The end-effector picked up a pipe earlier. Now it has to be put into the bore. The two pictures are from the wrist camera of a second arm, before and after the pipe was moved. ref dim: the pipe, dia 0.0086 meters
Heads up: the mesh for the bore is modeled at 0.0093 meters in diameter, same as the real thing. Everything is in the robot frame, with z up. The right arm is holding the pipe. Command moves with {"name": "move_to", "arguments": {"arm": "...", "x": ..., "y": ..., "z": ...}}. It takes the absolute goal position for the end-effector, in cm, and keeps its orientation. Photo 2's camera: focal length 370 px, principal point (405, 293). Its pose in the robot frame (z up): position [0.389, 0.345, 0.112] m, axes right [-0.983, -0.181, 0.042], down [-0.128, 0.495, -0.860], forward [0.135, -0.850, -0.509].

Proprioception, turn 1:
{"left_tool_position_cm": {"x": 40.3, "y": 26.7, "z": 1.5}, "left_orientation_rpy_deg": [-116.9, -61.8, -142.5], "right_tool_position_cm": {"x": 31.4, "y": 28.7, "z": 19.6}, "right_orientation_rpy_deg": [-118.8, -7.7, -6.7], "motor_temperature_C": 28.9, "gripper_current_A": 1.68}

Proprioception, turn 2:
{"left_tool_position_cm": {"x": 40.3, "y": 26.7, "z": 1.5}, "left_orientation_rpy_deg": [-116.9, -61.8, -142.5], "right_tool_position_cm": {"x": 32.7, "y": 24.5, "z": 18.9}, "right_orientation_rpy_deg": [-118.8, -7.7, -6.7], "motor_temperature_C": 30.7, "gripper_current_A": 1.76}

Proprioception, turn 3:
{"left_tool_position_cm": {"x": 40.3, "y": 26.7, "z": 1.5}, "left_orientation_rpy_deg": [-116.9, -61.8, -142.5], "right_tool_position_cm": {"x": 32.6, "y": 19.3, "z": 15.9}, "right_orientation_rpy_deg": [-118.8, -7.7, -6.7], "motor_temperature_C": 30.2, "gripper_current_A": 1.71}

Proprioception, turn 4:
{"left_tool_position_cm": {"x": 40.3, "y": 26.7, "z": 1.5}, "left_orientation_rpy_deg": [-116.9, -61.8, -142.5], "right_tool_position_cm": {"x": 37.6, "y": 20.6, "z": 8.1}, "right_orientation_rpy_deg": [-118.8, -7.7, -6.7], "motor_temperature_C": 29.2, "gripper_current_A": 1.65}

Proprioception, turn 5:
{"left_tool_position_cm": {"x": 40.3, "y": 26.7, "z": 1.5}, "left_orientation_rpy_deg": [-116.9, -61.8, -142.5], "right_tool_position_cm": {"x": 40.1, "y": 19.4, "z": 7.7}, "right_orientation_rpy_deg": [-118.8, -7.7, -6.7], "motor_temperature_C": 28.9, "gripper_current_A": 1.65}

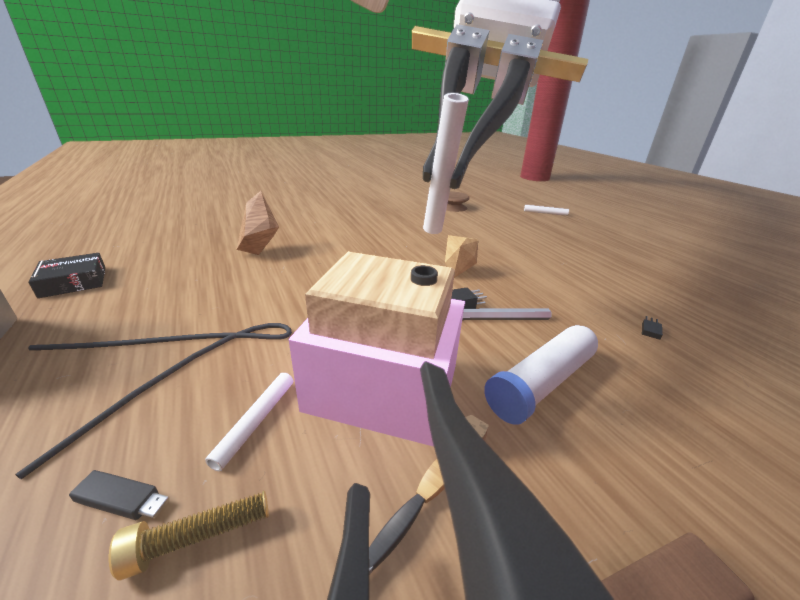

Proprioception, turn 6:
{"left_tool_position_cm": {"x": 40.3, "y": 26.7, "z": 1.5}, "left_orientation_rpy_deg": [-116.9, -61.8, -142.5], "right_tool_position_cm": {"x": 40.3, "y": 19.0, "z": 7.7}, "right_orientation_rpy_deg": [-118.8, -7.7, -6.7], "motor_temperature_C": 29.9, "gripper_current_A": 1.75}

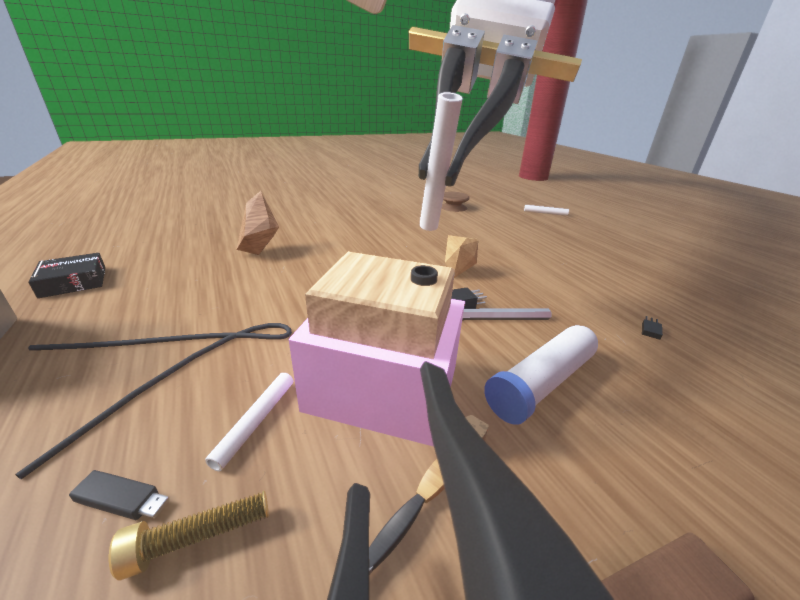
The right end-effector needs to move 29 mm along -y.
{"name": "move_to", "arguments": {"arm": "right", "x": 40.3, "y": 16.1, "z": 7.7}}
